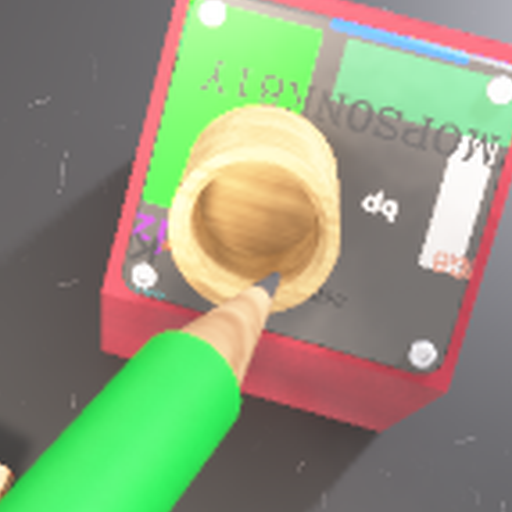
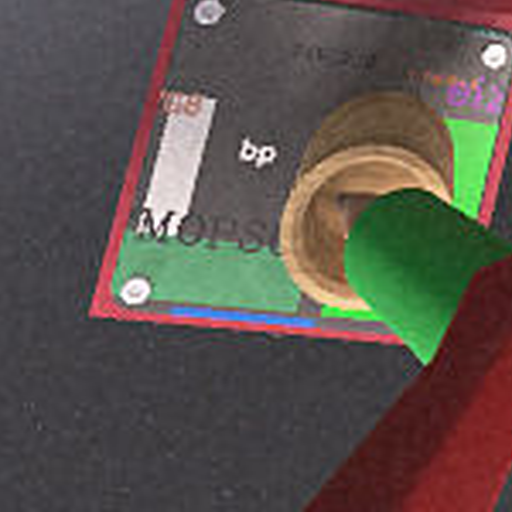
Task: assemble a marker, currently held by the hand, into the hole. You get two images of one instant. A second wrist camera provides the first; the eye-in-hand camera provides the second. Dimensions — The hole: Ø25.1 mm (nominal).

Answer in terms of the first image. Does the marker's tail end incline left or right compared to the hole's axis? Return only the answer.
Left
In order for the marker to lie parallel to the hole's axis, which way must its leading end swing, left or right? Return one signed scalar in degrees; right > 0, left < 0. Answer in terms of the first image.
-19.7
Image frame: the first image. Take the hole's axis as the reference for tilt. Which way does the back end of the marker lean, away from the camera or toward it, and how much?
Away from the camera, 9.7 degrees.
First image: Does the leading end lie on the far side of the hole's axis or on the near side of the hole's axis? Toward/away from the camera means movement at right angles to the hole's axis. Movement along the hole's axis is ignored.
Far side
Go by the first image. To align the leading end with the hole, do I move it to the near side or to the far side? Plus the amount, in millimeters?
Near side, 7.0 mm
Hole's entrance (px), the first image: [253, 232]
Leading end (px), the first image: [276, 276]
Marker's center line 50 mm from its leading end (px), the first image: [152, 427]
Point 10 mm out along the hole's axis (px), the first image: [250, 251]
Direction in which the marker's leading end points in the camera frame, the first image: [0.45, -0.24, 0.86]
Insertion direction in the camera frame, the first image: [0.11, -0.13, 0.99]
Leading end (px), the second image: [341, 197]
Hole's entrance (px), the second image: [367, 227]
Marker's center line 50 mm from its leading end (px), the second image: [424, 265]
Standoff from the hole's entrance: 2.7 mm
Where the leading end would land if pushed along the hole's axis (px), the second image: [342, 192]
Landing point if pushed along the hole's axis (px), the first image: [277, 270]
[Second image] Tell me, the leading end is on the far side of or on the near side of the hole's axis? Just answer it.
Near side
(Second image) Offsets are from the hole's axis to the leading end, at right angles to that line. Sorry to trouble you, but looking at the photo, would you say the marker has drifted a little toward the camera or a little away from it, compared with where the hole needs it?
toward
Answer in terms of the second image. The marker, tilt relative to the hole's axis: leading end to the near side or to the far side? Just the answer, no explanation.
Far side
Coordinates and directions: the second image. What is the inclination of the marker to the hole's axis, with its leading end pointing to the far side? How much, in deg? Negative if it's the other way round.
12.3
